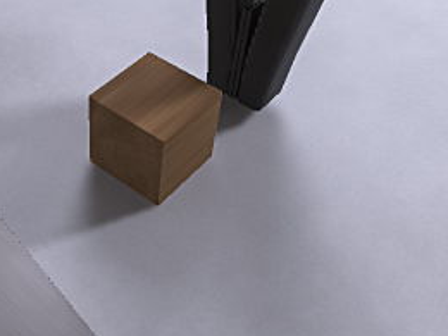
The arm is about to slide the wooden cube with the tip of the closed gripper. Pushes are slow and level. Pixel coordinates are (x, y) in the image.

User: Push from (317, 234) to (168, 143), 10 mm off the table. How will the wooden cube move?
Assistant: It slides along with almost no turn.
